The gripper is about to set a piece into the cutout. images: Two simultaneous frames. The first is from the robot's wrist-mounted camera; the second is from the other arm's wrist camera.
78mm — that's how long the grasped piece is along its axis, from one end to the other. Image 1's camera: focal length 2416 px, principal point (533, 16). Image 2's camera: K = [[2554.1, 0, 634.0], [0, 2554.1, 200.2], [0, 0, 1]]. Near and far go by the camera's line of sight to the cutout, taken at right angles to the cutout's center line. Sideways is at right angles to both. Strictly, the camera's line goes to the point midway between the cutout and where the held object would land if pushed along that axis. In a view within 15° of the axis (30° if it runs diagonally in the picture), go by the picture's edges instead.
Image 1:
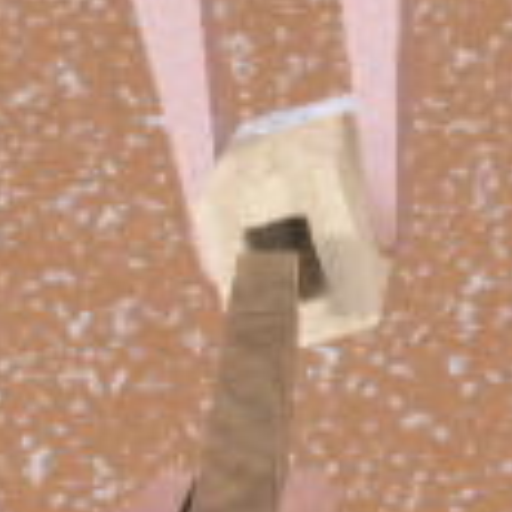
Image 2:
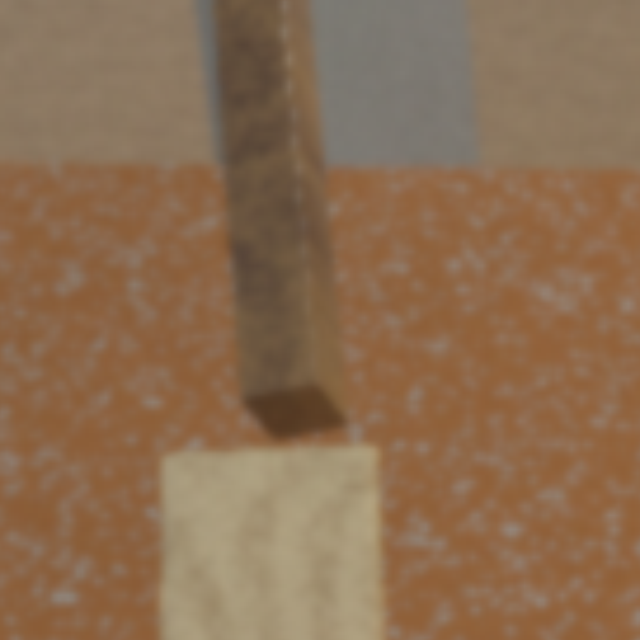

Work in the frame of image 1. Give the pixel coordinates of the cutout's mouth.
(287, 264)
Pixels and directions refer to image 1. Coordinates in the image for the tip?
(268, 294)
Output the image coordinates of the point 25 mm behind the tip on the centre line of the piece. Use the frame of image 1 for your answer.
(258, 372)
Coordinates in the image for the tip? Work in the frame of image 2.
(295, 413)
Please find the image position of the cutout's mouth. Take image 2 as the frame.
(275, 493)
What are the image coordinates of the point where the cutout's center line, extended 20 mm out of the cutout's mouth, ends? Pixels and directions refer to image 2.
(271, 254)
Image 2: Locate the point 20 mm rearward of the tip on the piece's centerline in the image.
(276, 186)
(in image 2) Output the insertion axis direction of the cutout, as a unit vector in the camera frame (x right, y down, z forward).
[0.08, 0.89, -0.45]
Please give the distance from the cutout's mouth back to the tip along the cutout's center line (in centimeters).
0.7
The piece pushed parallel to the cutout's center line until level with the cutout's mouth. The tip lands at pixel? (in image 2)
(297, 496)
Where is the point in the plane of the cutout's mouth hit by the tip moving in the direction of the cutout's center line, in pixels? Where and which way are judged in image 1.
(275, 276)
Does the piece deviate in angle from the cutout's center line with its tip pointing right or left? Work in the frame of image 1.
left
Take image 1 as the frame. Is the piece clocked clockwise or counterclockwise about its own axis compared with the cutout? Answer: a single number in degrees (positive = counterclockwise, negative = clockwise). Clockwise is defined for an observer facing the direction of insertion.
-16
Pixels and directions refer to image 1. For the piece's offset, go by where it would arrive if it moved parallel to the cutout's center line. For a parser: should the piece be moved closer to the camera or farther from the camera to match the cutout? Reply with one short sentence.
It should be moved closer to the camera.
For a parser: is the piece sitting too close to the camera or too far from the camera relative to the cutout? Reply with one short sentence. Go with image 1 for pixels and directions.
It is too far from the camera.
